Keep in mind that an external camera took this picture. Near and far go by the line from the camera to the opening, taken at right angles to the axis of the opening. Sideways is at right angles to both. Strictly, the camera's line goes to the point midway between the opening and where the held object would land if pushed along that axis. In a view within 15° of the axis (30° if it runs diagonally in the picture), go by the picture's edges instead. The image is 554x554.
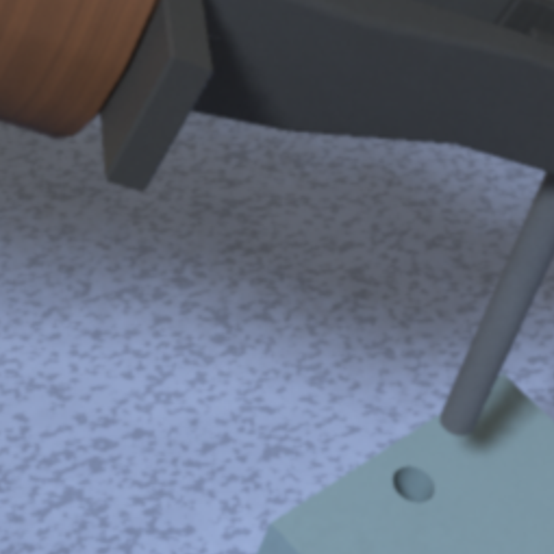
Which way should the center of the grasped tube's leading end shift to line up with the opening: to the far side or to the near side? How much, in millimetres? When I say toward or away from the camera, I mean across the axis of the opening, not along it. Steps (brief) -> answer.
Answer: Leading end at [457, 421], opening at [413, 484]
Gap along the axis ≈ 26.9 mm
Pushed straight in, it lands at [415, 495]
Its miss has a component of 8.4 px to the near side
Scale that way ≈ 3.37 px/mm
Offset = 8.4 / 3.37 = 2.5 mm
So: Far side, 2.5 mm

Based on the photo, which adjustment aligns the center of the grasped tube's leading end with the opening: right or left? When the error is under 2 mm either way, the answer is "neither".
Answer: neither

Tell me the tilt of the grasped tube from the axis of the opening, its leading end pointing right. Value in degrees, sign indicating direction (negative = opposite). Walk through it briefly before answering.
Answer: Leading end at [457, 421]
50 mm back along its center line: [532, 253]
If it were straight, that would be at [549, 258]
The difference has a component of 16.8 px left
At about 5.39 px/mm, that's 16.8 / 5.39 = 3.1 mm
Its tail end leans asin(3.1 / 50) = 4° that way, so its leading end points right
So: 4

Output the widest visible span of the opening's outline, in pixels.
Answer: 44 px

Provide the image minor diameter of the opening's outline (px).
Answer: 33 px

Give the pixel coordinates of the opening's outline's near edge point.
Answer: [405, 499]

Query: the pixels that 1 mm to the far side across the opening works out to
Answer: 3.4
